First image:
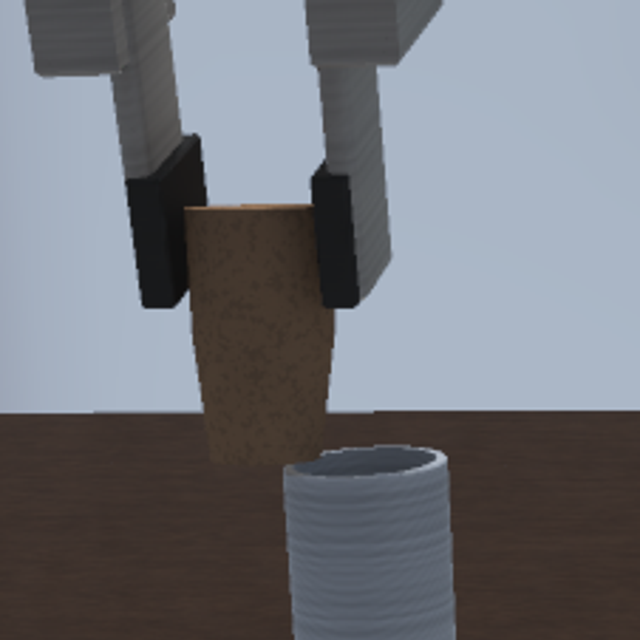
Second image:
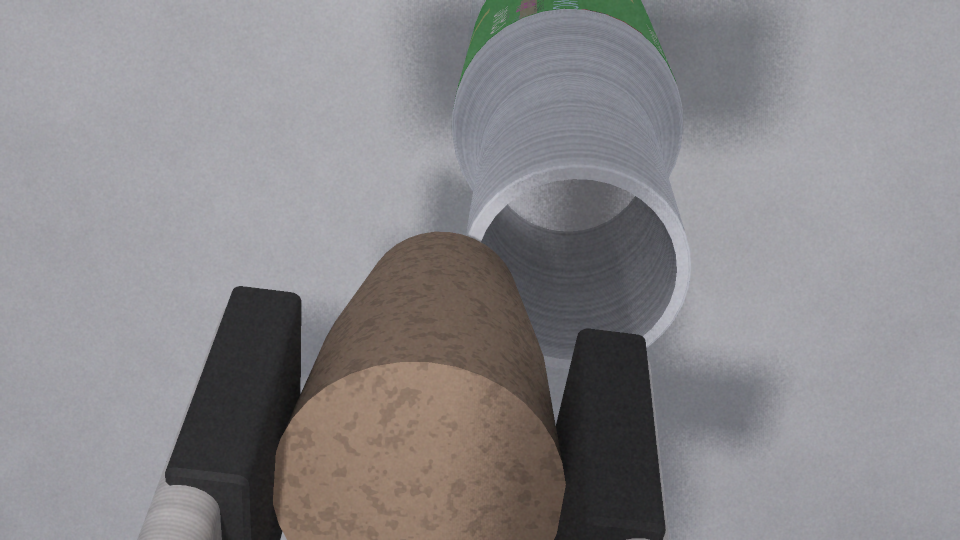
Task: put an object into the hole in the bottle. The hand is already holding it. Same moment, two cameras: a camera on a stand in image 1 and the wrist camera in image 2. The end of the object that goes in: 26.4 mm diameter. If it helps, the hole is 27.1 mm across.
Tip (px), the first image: (265, 458)
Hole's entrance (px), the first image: (364, 461)
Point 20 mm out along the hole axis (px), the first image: (358, 353)
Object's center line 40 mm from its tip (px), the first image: (261, 236)
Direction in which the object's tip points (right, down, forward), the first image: [0.03, 0.95, 0.32]
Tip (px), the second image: (441, 303)
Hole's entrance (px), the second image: (575, 273)
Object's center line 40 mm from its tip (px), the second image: (422, 464)
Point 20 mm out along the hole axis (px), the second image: (580, 347)
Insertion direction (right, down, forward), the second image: [0.06, -0.43, 0.90]
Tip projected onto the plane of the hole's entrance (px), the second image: (443, 296)
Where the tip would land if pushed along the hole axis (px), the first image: (266, 470)
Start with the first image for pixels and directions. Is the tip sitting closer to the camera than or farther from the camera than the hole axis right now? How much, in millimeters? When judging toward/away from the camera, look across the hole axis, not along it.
Closer, 1 mm
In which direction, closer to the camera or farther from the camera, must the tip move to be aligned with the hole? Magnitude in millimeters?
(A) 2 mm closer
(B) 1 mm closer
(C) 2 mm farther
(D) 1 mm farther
D
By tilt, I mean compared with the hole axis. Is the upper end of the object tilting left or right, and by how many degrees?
Right, 3 degrees
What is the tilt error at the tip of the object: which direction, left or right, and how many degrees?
Left, 3°
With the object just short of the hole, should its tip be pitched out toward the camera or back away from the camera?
Back away from the camera
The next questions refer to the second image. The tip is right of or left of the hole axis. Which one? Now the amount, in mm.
Left, 18 mm
